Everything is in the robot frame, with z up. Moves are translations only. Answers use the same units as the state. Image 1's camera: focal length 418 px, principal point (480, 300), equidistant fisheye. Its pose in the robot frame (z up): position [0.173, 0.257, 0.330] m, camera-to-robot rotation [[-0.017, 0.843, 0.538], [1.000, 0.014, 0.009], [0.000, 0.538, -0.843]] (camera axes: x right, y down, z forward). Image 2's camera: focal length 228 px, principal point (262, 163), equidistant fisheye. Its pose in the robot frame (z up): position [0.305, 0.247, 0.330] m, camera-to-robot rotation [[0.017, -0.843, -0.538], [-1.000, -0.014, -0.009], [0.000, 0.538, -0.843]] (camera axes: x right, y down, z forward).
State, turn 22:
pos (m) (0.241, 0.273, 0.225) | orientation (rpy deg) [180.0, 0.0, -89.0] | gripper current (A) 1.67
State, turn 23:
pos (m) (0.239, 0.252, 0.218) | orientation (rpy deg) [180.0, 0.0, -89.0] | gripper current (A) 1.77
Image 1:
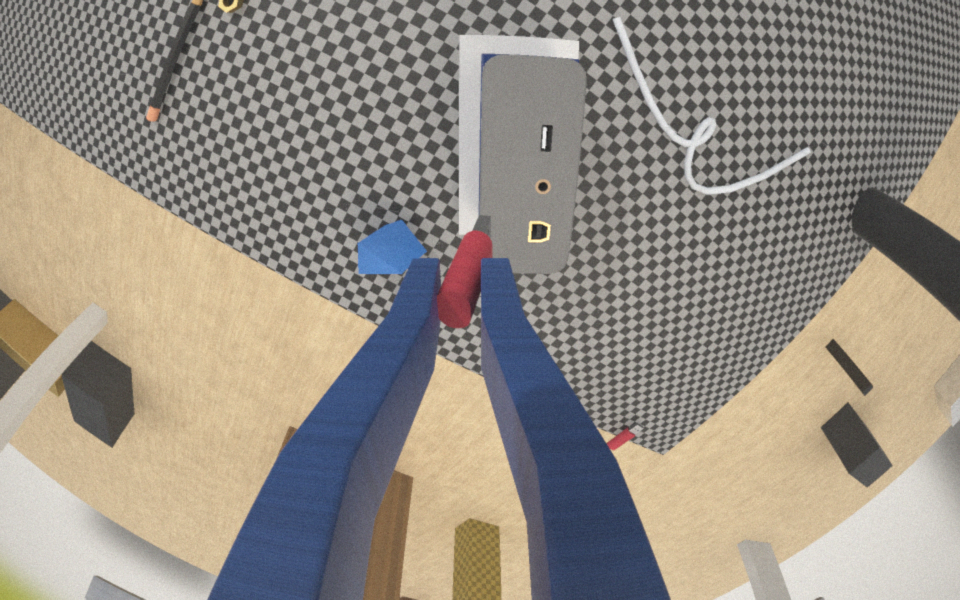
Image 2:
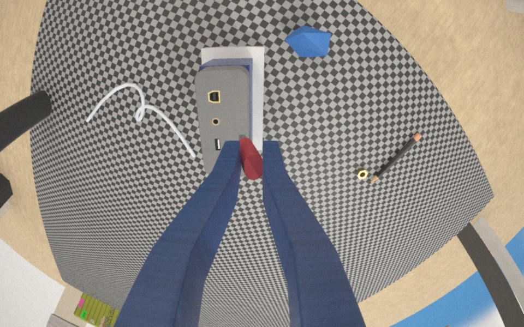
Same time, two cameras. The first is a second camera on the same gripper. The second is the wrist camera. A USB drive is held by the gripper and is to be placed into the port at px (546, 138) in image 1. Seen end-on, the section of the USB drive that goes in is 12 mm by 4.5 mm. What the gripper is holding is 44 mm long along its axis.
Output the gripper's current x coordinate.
0.239
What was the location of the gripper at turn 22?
(0.241, 0.273, 0.225)
